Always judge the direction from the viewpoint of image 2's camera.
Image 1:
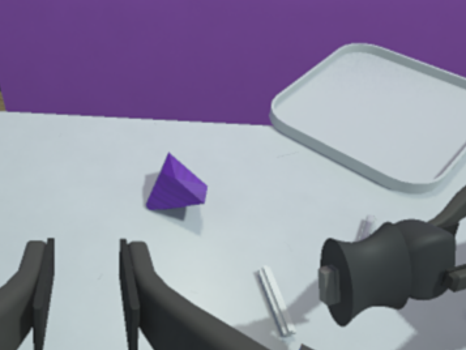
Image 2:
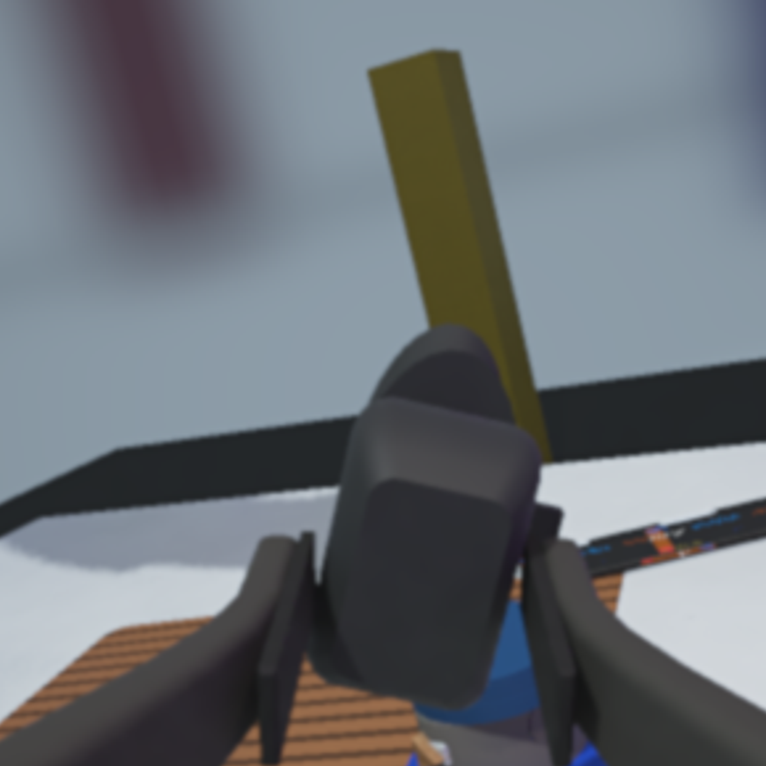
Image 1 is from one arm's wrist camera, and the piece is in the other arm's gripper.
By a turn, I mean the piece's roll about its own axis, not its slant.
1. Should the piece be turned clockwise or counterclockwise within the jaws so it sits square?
Counterclockwise
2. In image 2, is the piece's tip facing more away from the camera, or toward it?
Away
